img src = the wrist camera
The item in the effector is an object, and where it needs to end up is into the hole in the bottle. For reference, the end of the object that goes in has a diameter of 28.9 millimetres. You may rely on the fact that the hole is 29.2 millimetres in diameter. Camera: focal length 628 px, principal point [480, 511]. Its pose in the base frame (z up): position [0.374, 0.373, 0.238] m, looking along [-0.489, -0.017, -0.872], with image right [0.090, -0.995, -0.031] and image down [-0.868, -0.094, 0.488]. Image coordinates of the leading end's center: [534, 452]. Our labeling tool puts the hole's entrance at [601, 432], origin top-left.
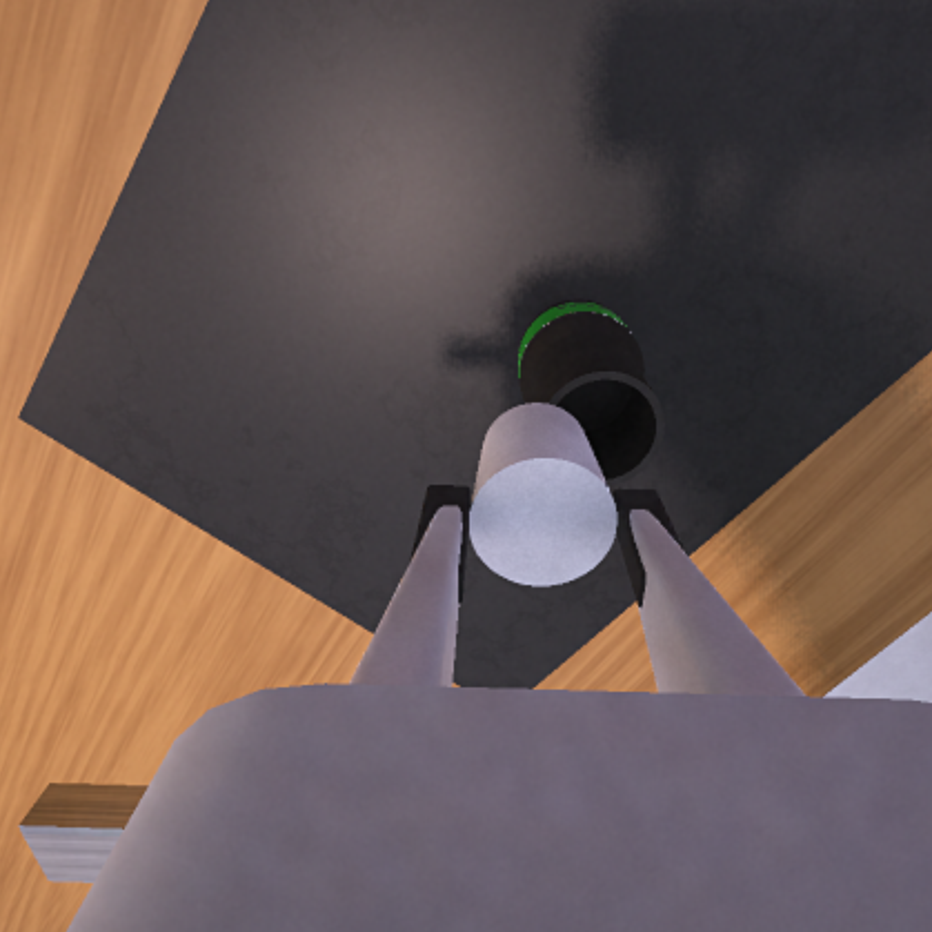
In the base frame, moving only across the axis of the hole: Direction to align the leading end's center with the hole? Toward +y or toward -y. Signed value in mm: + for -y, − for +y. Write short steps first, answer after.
Move to the right ≈ 18.1 mm, along [0.36, -0.93, 0.00]
Move further from the camera ≈ 3.2 mm, along [-0.93, -0.36, 0.00]
y: 18.1 × -0.93 + 3.2 × -0.36 = -18.0 mm
=> 18.0
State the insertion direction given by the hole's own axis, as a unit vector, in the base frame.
[0.00, 0.00, -1.00]
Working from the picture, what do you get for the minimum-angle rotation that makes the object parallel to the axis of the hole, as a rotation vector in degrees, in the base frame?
[0, 0, 0]
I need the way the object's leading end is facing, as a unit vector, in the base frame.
[0.00, 0.00, -1.00]
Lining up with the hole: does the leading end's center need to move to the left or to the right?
right
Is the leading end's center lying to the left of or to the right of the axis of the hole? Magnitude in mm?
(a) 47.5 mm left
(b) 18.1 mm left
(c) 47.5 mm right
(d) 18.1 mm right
b
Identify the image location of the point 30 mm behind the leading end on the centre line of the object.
[540, 509]
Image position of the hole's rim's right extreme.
[655, 418]
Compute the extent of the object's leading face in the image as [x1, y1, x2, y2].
[482, 403, 587, 498]
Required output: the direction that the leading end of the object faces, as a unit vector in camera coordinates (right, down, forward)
[0.03, -0.49, 0.87]
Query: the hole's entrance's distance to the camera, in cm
17.3 cm
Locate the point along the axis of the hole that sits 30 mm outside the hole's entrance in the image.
[619, 482]
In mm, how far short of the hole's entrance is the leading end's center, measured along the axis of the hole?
10.0 mm
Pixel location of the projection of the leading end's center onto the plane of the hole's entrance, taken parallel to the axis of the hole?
[533, 437]
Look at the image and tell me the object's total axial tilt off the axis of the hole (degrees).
0 degrees
